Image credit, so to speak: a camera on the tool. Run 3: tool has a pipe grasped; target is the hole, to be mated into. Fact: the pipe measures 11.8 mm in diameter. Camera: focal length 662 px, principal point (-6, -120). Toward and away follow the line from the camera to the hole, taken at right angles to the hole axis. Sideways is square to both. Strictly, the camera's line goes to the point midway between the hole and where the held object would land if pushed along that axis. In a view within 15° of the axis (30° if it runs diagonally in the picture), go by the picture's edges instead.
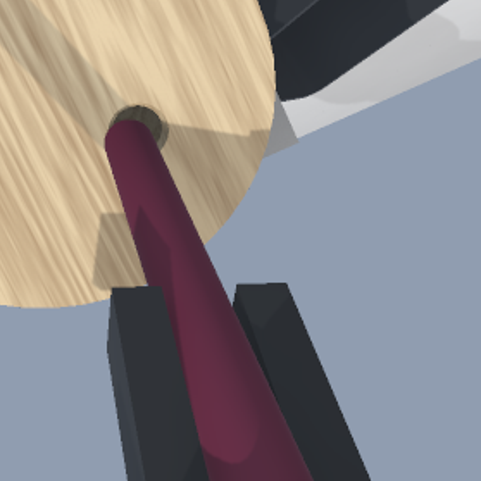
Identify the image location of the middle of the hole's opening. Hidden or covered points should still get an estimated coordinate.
(138, 131)
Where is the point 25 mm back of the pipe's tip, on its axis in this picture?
(154, 208)
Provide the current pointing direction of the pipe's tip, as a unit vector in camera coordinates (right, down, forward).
[0.00, -0.14, 0.99]
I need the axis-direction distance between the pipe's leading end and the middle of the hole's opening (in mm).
1.4 mm
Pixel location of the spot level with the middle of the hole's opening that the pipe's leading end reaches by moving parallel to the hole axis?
(127, 139)
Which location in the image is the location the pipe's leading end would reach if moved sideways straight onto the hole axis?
(139, 134)
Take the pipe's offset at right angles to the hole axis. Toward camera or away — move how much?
1.0 mm toward the camera.
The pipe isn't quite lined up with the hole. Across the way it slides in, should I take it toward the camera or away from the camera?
toward
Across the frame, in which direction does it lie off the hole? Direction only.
left
